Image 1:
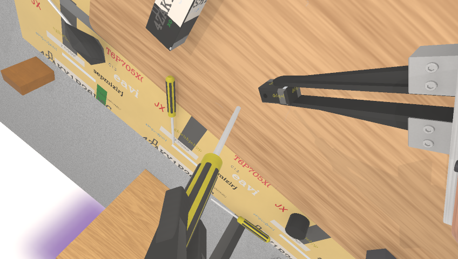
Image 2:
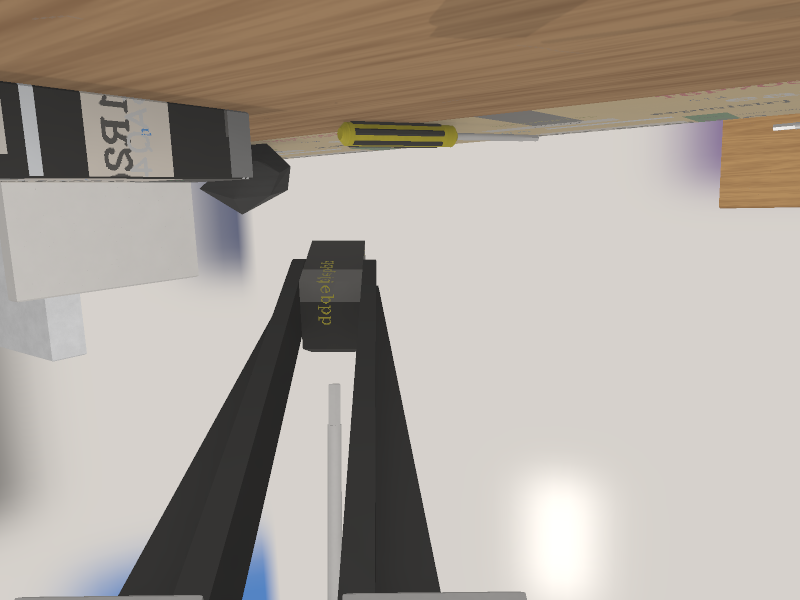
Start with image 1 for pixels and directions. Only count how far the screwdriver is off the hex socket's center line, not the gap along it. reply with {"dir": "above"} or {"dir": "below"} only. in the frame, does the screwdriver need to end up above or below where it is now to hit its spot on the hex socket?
{"dir": "below"}

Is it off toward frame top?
Yes

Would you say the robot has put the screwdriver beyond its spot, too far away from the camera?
Yes

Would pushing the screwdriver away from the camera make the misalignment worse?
Yes

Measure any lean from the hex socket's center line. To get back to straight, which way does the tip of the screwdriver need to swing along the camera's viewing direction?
Toward the camera

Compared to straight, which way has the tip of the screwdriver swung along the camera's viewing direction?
Away from the camera

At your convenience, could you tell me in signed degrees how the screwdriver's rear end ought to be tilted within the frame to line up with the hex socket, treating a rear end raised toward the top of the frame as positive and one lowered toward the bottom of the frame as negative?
+14°

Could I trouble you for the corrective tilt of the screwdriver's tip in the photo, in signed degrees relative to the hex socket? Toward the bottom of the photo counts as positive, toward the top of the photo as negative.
+14°

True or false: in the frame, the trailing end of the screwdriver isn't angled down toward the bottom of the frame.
False
